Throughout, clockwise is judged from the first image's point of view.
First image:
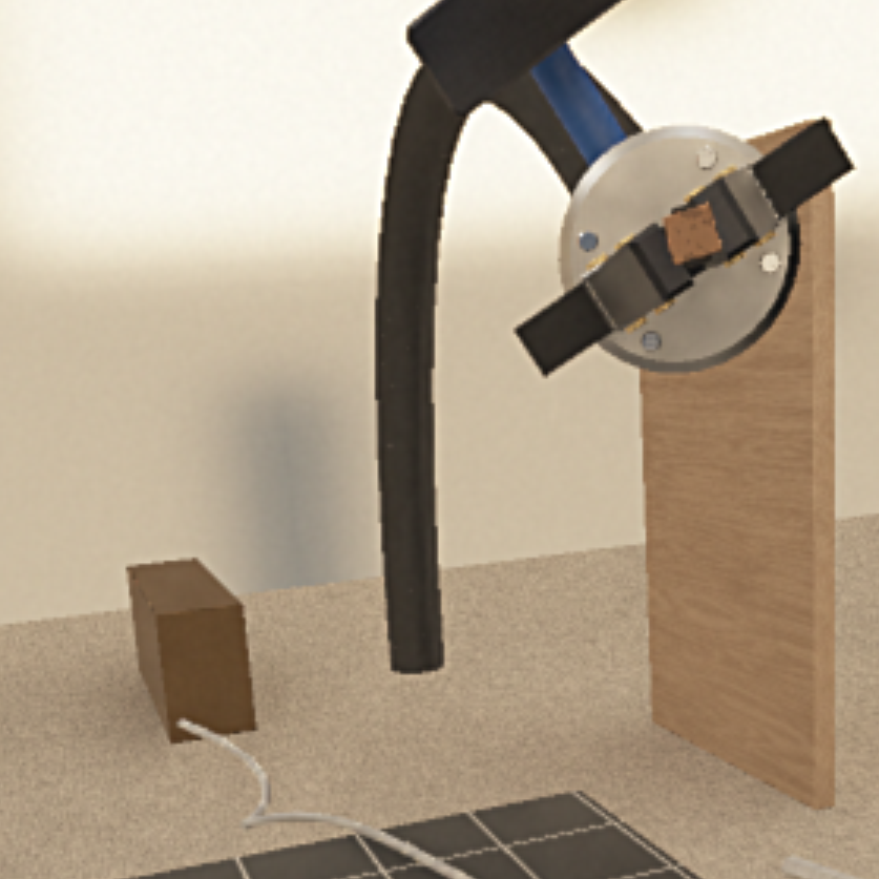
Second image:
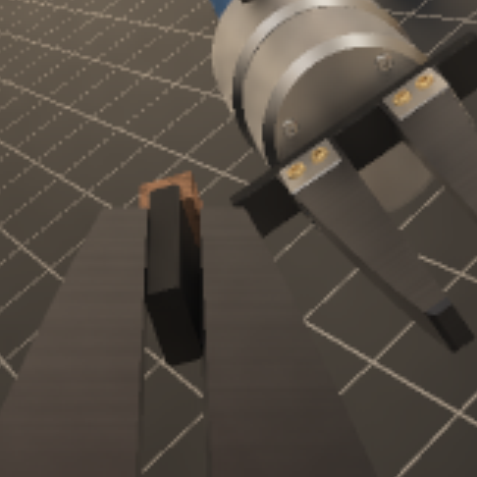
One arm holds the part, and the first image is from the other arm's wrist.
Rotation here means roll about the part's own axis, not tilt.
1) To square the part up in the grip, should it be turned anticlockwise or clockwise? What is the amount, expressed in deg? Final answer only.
anticlockwise, 17 deg

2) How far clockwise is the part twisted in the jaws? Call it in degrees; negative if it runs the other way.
+17
